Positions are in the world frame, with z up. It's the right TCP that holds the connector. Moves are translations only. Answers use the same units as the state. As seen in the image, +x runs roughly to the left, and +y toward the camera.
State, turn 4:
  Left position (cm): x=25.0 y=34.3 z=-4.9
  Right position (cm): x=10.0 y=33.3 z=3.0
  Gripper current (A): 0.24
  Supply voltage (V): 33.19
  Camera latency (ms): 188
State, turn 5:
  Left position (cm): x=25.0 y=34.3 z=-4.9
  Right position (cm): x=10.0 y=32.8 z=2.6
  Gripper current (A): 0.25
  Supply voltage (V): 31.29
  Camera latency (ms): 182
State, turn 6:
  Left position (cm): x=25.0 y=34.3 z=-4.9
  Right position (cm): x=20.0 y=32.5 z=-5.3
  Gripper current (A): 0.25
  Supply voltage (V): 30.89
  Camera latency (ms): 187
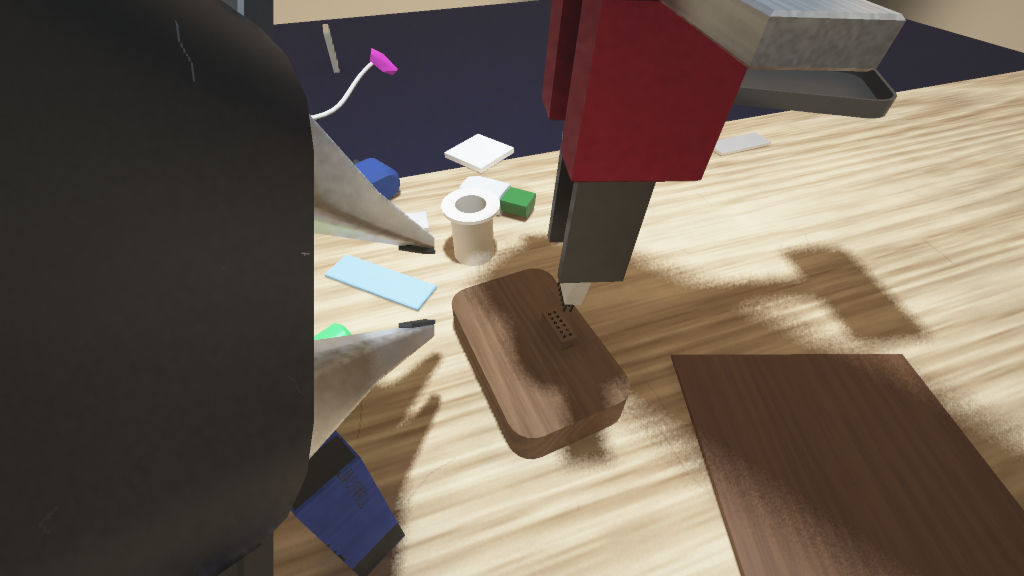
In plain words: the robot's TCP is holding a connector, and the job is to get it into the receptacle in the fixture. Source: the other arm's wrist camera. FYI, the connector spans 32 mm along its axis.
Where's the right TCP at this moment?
x=20.0 y=32.5 z=-5.3
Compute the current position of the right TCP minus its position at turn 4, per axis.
x=10.0 y=-0.8 z=-8.3
